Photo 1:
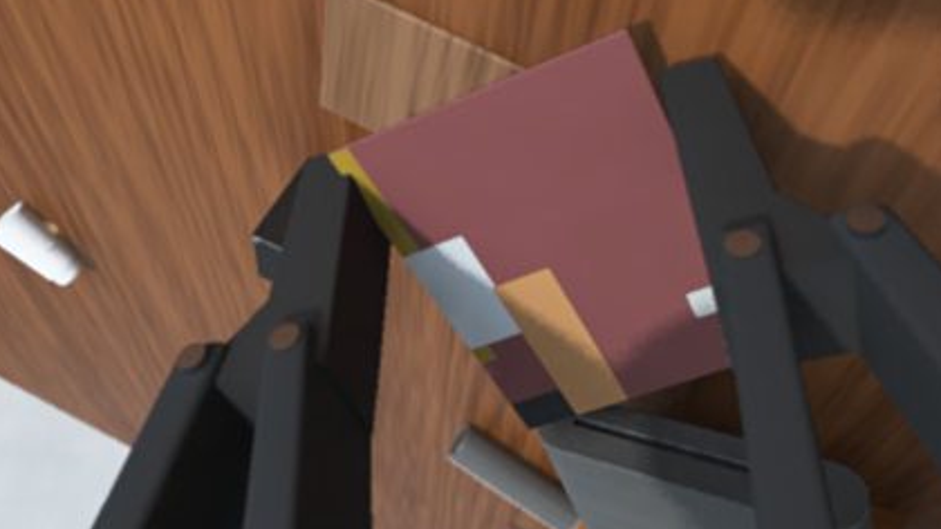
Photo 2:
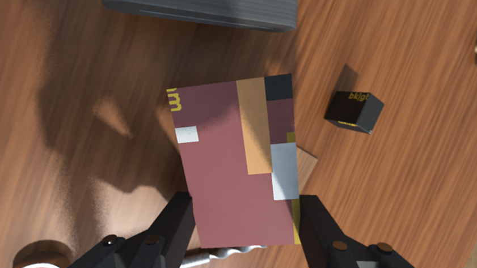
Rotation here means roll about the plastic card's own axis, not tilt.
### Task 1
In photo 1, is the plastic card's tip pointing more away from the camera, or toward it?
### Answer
Away

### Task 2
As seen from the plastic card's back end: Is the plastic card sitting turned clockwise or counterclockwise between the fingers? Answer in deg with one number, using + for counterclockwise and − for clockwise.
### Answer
3.2
